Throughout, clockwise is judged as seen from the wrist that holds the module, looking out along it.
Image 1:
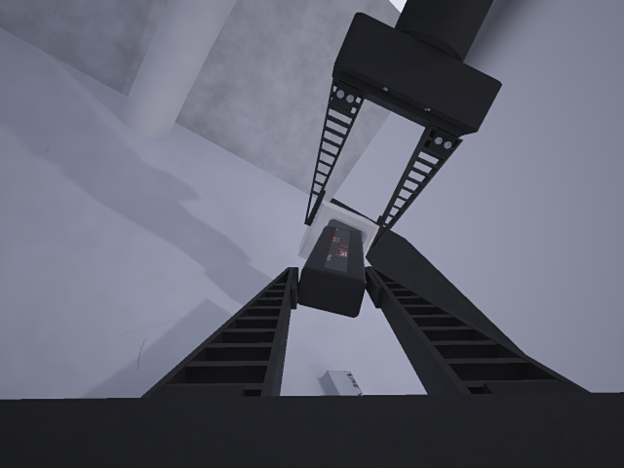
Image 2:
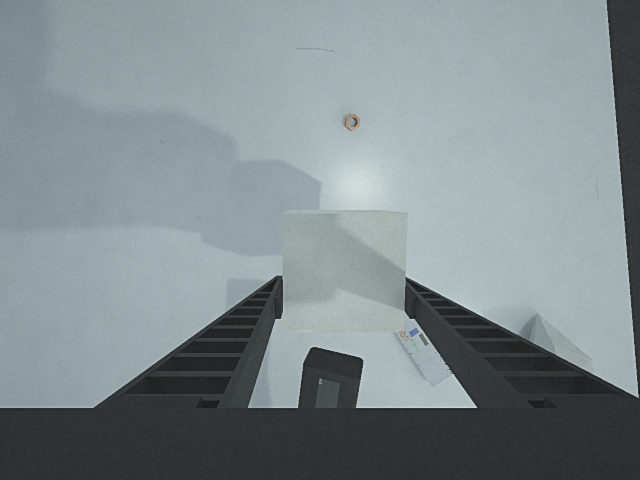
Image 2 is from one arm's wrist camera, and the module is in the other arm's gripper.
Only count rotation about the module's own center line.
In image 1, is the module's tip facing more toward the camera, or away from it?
away

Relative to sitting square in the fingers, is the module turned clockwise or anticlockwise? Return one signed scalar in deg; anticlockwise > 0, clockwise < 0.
-11
